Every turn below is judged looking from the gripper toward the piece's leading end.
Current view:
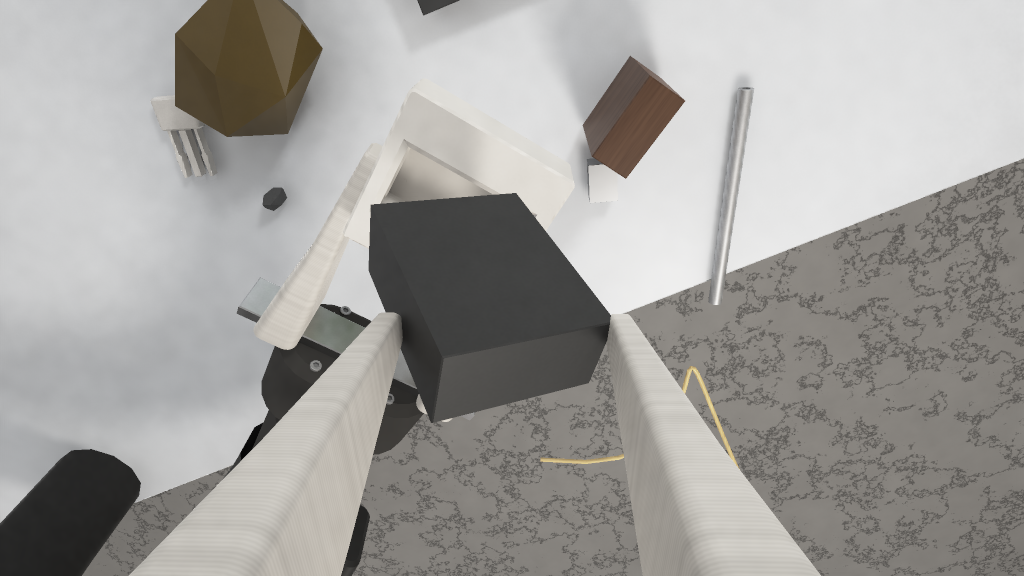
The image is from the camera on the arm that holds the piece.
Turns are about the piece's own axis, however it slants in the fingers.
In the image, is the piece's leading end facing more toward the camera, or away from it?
away
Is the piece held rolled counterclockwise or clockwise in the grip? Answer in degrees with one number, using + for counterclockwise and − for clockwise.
-13
